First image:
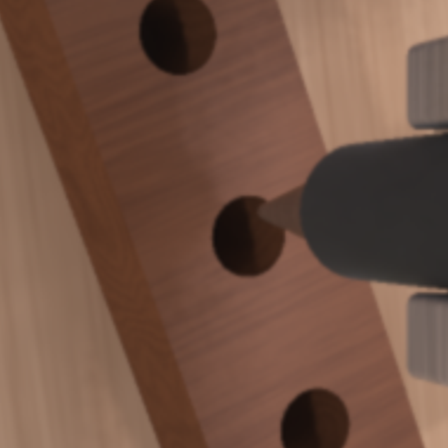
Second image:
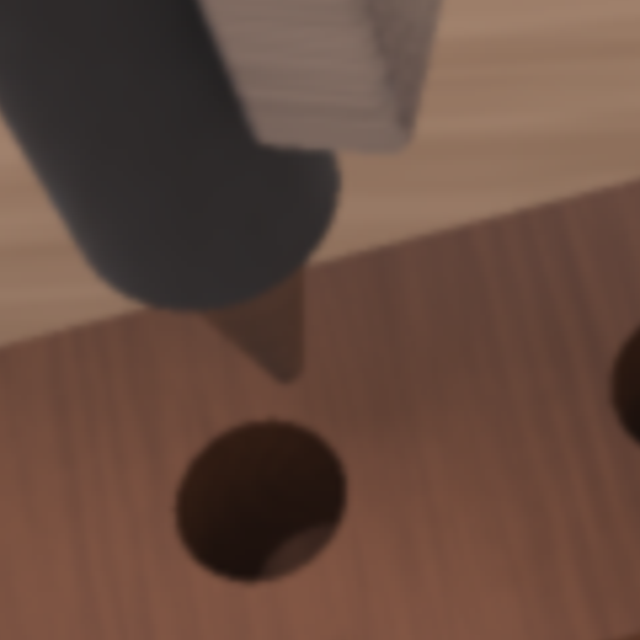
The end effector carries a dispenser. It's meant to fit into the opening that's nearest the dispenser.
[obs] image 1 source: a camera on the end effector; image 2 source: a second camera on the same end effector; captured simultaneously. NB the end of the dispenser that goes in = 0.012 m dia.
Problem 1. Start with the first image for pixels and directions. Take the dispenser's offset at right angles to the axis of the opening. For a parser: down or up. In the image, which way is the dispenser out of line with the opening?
up

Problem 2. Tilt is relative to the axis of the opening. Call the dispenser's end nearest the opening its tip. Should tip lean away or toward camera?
toward

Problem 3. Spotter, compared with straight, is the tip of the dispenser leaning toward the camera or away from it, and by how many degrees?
Away from the camera, 2°

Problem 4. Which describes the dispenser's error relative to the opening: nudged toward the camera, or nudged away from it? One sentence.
It's nudged toward the camera.

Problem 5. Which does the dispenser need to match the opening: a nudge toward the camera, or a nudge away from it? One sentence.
It needs a nudge away from the camera.

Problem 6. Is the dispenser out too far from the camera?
No
